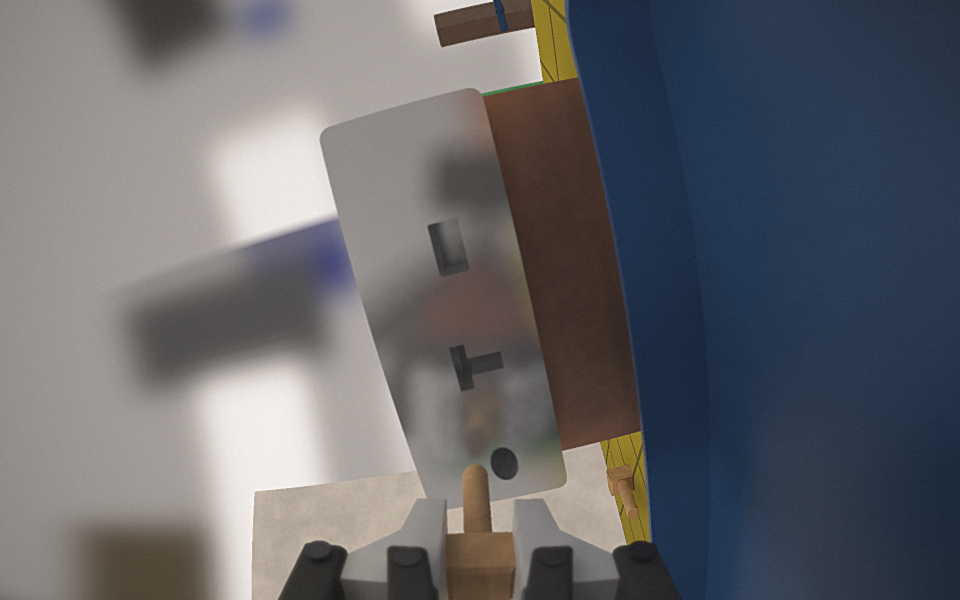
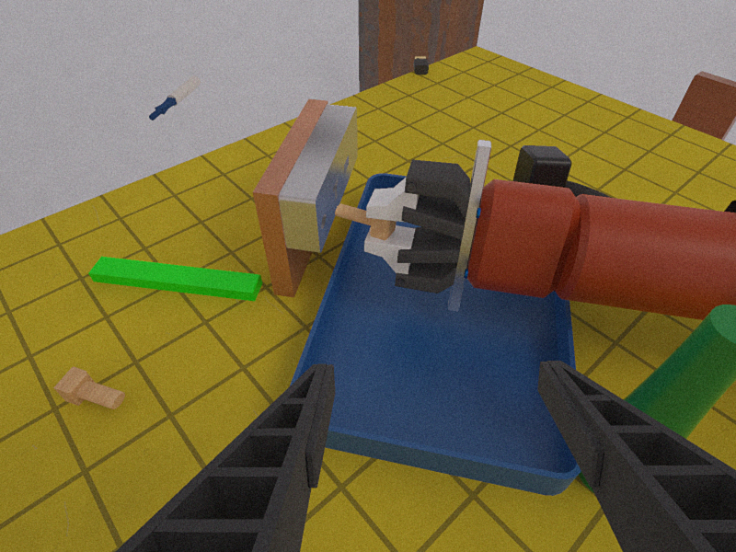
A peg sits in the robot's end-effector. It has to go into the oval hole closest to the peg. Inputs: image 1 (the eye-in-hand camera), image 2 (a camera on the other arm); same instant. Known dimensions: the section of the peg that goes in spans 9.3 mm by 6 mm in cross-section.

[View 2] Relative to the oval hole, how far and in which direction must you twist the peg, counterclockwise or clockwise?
Twist it 13° counterclockwise.
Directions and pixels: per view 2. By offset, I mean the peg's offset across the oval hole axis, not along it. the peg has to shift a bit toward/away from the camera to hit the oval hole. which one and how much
away, 2 mm
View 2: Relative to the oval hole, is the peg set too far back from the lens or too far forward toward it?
Too far forward toward the lens, 2 mm.
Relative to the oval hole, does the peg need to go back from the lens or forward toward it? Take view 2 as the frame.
Back from the lens, 2 mm.
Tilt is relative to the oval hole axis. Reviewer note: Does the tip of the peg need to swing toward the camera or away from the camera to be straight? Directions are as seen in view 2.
The tip needs to swing 10° toward the camera.
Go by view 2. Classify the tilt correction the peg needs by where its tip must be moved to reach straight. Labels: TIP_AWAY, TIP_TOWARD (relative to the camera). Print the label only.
TIP_TOWARD
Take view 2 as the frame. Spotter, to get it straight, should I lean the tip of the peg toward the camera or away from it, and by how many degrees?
Toward the camera, 10°
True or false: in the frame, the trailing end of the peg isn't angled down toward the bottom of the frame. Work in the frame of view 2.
False
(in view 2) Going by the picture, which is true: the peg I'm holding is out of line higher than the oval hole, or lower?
higher
